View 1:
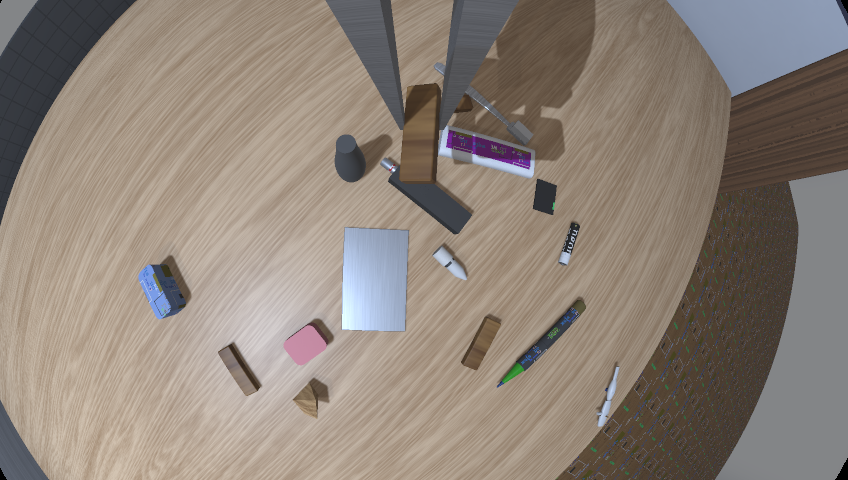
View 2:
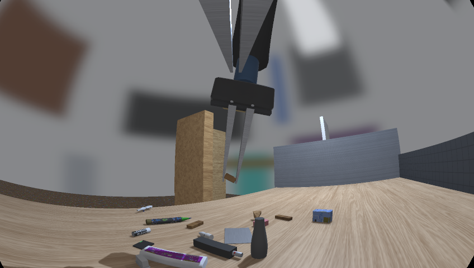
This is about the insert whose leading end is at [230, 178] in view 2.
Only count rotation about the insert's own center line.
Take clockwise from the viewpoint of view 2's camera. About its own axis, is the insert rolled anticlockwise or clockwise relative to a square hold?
Clockwise
